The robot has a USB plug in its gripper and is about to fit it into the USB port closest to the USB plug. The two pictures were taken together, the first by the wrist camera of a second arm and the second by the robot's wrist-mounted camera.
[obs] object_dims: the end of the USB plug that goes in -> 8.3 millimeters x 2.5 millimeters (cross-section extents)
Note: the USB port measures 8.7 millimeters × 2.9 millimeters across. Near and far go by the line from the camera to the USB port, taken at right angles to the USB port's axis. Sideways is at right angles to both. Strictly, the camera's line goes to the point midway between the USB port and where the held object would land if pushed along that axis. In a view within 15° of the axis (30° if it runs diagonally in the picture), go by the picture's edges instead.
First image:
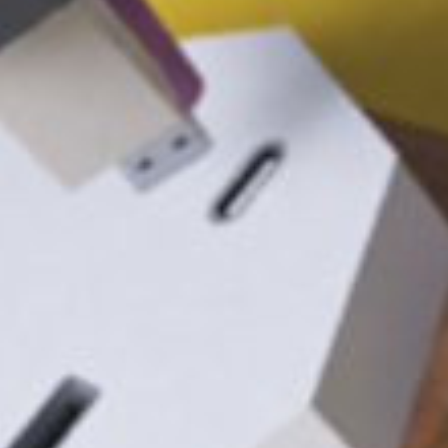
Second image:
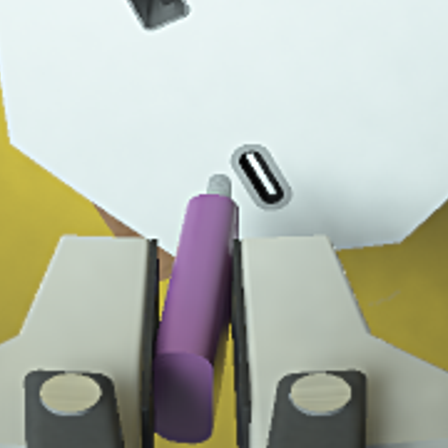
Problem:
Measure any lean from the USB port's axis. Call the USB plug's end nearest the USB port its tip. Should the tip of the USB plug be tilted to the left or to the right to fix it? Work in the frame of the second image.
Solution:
The tip should be tilted to the left.

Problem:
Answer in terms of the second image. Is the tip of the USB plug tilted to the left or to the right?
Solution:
The tip is tilted to the right.

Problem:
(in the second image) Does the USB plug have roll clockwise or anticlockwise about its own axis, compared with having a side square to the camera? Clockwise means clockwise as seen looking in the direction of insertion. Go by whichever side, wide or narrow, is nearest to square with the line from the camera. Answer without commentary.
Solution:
Anticlockwise

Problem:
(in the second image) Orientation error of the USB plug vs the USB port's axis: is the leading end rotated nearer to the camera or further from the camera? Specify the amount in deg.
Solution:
Nearer, 3°

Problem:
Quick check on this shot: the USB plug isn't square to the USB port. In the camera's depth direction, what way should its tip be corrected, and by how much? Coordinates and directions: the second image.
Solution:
Away from the camera, 3°

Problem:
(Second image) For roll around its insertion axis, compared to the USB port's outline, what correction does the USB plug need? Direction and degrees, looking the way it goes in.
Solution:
Counterclockwise 27°

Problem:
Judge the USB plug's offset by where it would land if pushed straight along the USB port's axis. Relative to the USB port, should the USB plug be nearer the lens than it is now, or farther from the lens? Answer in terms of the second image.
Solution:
Farther

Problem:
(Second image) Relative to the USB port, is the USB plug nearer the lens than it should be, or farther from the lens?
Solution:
Nearer
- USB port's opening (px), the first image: (247, 182)
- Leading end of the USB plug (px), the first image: (174, 166)
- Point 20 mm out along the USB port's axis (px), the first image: (132, 45)
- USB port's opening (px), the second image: (261, 177)
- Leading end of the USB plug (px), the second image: (219, 201)
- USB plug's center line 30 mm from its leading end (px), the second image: (184, 389)
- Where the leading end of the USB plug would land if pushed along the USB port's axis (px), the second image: (218, 155)
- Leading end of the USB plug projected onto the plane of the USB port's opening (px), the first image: (233, 233)

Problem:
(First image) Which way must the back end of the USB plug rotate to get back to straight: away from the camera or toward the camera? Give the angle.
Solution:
Away from the camera, 7°

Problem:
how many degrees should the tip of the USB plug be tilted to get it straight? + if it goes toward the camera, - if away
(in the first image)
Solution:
+7°

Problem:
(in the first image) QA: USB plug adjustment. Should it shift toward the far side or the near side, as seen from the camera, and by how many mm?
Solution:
Far side, 4.7 mm

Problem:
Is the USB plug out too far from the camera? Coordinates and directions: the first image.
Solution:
No
